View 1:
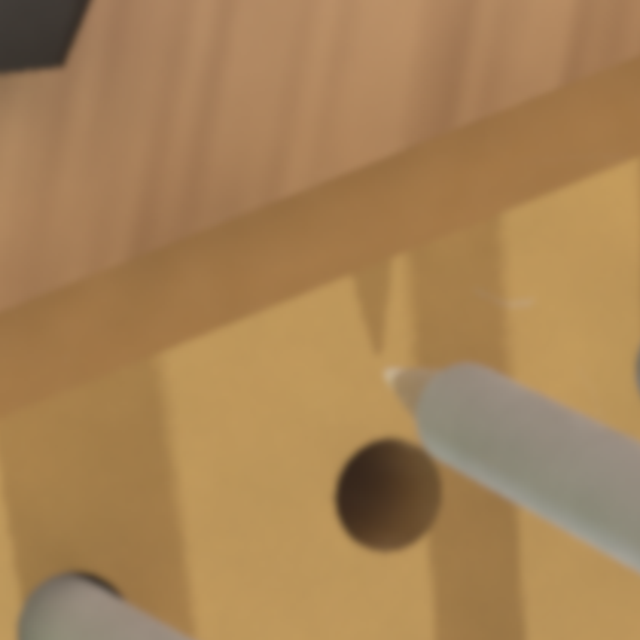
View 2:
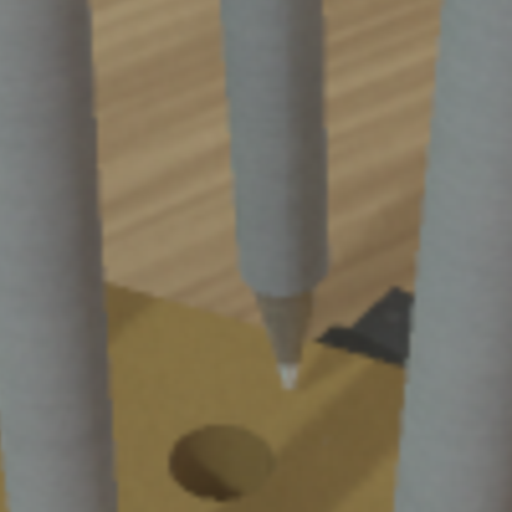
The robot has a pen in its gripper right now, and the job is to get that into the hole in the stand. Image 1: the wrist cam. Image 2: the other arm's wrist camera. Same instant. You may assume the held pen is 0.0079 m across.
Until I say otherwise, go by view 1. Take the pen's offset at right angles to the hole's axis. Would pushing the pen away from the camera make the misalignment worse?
No
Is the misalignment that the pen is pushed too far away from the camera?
No
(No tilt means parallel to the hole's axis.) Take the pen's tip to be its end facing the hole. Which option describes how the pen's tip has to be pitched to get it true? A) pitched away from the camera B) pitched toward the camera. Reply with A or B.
A
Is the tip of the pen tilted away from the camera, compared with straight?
No
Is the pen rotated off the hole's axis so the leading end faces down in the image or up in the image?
up
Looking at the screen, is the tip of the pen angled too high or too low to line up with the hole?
Too high
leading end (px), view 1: [387, 374]
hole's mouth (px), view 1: [388, 495]
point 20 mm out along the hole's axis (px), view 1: [485, 531]
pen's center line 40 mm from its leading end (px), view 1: [597, 483]
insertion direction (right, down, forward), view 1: [-0.34, -0.17, 0.93]
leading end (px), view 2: [289, 386]
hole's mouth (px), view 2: [221, 461]
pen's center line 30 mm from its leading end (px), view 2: [278, 138]
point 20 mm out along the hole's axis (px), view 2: [221, 294]
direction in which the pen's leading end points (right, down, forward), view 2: [0.02, 0.60, 0.80]
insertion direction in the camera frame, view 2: [-0.04, 0.65, 0.76]
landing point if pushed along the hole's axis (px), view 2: [289, 399]
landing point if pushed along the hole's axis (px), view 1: [380, 371]
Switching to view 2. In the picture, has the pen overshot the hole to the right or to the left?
It has overshot to the right.
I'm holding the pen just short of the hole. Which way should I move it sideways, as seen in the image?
Left.
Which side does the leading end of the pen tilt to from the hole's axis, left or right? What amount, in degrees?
right, 3.3 deg
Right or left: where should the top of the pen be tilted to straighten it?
right
